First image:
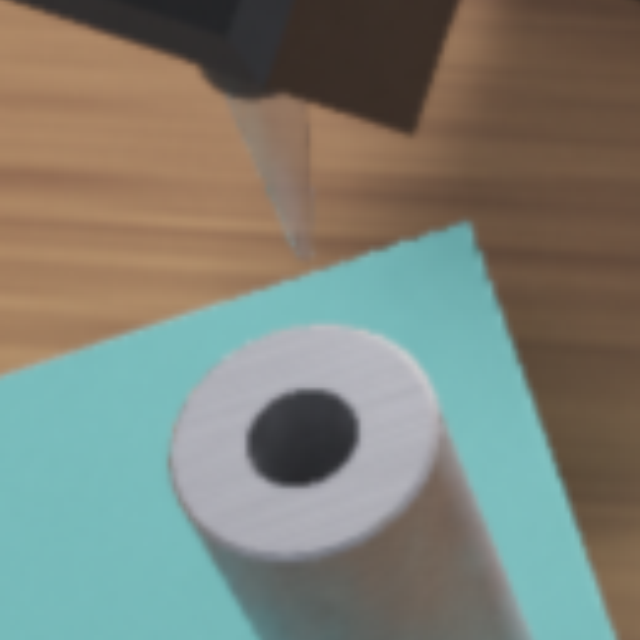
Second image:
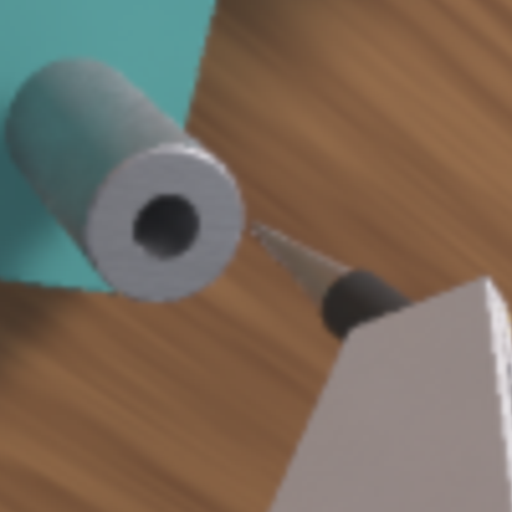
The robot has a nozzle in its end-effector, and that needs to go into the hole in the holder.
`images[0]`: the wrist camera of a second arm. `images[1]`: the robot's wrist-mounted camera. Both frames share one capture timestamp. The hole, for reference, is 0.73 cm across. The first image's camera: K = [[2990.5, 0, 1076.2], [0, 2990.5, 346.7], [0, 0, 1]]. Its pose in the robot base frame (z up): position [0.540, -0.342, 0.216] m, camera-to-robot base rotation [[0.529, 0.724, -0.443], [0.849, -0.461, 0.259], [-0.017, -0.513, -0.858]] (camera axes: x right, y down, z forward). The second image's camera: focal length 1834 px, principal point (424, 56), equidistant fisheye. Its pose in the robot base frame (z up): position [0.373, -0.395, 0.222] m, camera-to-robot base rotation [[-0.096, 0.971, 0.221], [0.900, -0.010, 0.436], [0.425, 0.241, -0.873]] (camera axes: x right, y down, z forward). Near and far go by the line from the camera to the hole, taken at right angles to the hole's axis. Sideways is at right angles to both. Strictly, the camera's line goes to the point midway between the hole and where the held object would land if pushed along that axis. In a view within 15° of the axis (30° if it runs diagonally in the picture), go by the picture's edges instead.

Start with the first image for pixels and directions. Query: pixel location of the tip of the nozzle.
(305, 255)
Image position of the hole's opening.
(302, 437)
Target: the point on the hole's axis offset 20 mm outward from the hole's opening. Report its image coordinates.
(219, 269)
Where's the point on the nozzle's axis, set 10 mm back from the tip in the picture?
(282, 159)
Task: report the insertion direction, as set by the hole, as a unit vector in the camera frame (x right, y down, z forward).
[0.02, 0.51, 0.86]
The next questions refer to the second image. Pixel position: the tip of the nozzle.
(255, 227)
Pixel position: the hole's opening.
(166, 227)
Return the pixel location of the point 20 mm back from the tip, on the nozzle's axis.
(353, 304)
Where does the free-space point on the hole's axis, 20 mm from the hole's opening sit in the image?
(230, 296)
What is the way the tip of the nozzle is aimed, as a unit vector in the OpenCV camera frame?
[-0.51, -0.27, 0.82]
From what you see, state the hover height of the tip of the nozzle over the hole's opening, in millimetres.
12.1 mm
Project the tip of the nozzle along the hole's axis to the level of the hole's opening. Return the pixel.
(215, 189)
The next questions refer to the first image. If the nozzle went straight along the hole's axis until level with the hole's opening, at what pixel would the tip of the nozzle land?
(350, 356)
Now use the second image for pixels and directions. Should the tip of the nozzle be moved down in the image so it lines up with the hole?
yes
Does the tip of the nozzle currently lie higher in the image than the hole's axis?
yes
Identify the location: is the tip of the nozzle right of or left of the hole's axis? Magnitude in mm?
right, 5.5 mm
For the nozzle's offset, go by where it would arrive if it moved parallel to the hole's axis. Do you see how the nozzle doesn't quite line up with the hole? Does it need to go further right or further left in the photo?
It needs to go further left.
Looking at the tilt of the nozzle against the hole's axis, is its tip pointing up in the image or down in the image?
up
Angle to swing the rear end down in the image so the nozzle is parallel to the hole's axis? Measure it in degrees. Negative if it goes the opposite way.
-2
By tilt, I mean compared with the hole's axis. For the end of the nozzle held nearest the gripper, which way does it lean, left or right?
right
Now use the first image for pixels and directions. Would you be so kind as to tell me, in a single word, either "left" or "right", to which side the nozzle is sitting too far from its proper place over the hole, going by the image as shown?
right
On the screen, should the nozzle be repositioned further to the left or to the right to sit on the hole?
It should be repositioned further to the left.
